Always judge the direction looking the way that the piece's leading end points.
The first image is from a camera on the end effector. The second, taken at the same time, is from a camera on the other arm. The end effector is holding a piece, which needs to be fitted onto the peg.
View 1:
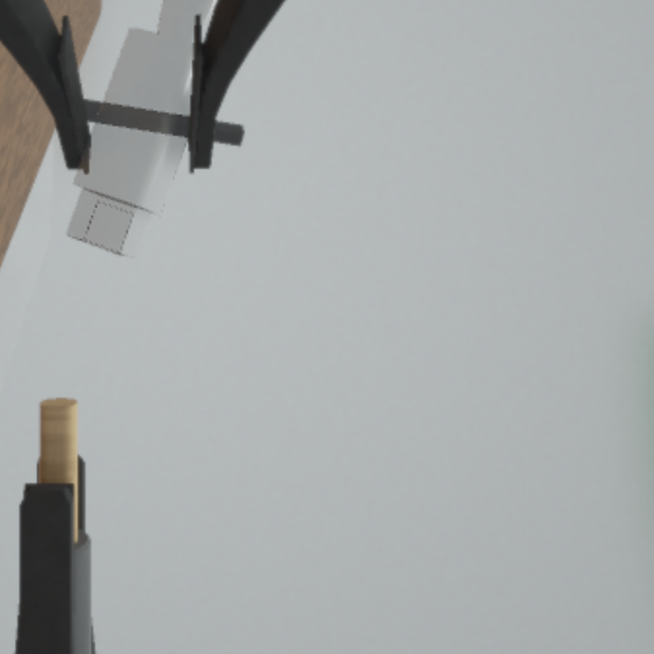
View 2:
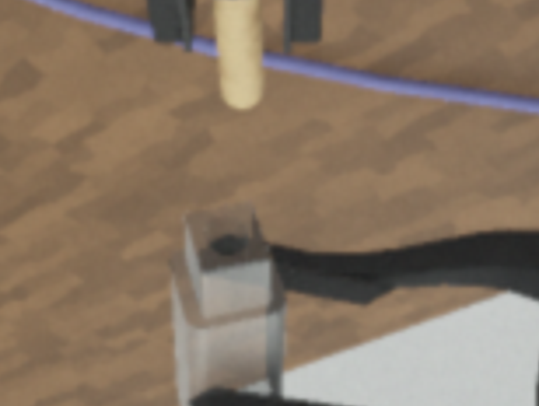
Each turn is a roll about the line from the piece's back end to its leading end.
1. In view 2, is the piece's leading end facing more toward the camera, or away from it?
Toward
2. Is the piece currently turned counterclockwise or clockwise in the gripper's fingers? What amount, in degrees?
16° clockwise
